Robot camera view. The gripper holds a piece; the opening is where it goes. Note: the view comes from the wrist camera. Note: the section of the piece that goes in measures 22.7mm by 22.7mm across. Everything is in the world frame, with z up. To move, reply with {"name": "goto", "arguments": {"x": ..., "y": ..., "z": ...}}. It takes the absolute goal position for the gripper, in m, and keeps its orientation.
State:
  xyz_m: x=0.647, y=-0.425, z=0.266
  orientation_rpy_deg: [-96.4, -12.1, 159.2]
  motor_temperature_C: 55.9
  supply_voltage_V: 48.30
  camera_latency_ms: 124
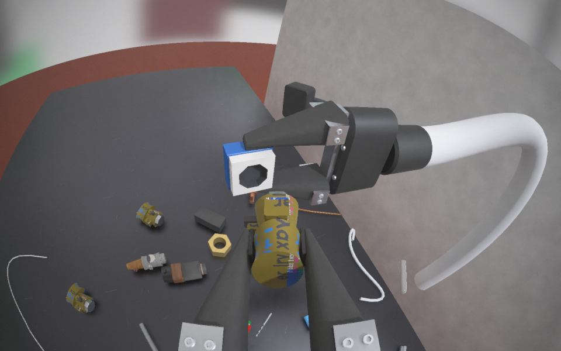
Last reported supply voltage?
48.30 V
